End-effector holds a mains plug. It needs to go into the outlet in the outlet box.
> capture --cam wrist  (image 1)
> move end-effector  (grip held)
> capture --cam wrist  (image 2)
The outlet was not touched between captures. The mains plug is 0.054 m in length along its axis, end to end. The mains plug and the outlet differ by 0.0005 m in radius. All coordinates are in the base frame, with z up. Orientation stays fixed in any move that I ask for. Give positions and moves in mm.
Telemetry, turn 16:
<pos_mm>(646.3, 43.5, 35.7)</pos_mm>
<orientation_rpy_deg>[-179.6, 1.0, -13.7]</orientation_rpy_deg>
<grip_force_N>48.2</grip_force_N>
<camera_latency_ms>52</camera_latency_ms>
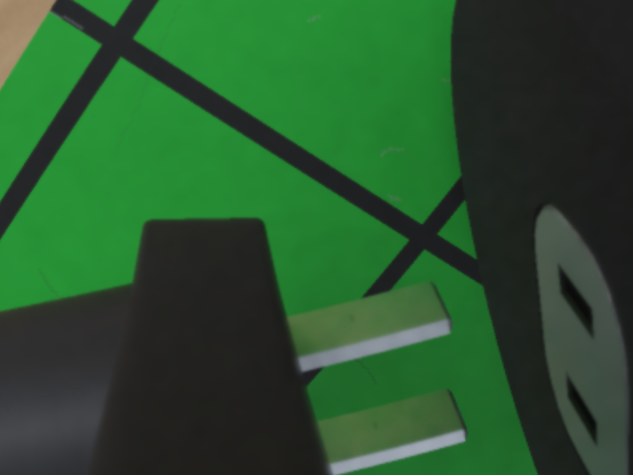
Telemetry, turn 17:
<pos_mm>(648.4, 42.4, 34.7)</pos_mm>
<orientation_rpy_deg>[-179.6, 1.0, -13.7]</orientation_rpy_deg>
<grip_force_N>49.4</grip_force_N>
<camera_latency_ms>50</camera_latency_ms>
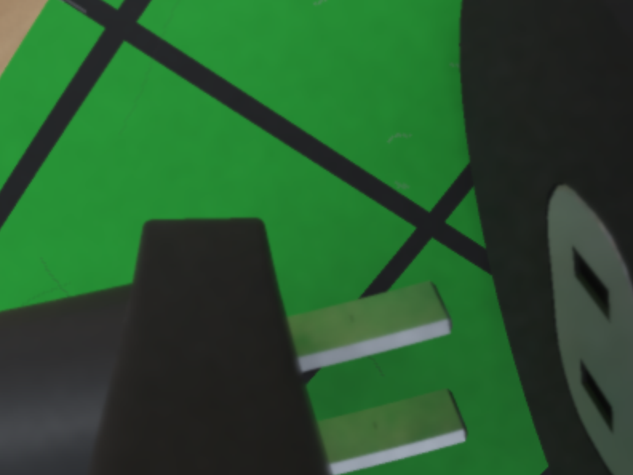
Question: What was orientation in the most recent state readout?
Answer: [-179.6, 1.0, -13.7]
